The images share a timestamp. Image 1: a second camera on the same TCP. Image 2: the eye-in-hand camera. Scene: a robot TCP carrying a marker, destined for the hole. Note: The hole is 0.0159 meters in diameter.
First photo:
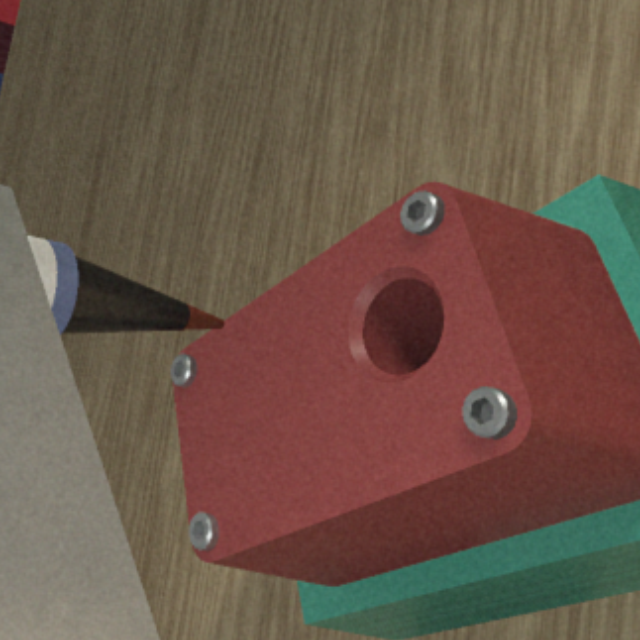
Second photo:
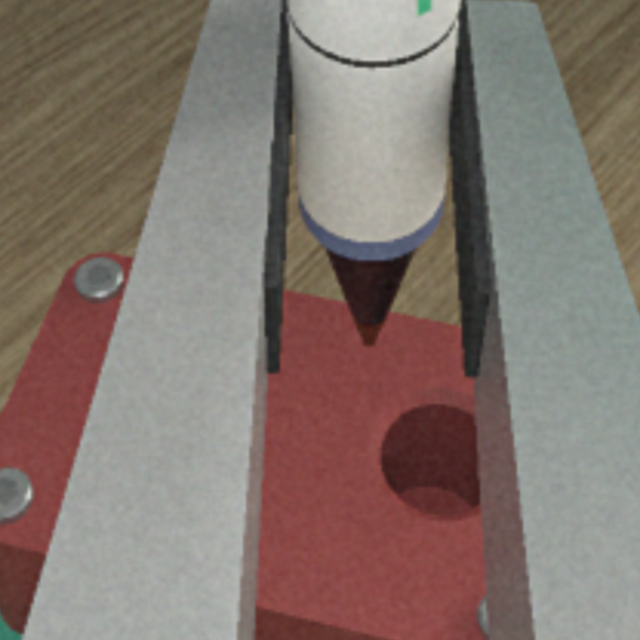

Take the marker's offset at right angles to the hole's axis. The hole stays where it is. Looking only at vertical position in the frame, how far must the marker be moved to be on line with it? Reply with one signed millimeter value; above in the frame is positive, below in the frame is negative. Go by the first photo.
+7 mm

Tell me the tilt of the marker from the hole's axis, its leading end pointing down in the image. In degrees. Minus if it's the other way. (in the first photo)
-3.7

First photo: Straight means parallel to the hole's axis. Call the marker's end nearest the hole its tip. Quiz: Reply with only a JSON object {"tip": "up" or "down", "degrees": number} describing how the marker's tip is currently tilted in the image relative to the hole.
{"tip": "up", "degrees": 3.7}

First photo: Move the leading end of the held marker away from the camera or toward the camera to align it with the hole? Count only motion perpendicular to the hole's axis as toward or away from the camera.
toward

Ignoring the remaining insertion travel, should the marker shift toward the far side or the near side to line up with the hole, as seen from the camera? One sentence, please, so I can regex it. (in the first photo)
It should shift toward the near side.

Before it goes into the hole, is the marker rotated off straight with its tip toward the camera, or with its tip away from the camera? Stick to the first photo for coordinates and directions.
It's rotated with its tip away from the camera.

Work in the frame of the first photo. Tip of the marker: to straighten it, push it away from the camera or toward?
Toward
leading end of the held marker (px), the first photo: (221, 324)
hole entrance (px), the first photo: (393, 323)
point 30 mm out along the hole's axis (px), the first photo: (235, 278)
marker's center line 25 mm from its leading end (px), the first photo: (84, 297)
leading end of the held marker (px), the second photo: (369, 341)
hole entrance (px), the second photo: (440, 452)
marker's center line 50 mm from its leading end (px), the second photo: (372, 80)
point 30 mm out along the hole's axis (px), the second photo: (456, 324)
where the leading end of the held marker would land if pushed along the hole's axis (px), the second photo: (364, 448)
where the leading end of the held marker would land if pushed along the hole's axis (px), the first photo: (350, 359)

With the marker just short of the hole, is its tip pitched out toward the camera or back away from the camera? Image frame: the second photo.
Back away from the camera

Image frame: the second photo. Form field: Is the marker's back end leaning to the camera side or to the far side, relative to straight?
The back end leans 4.4° to the camera side.
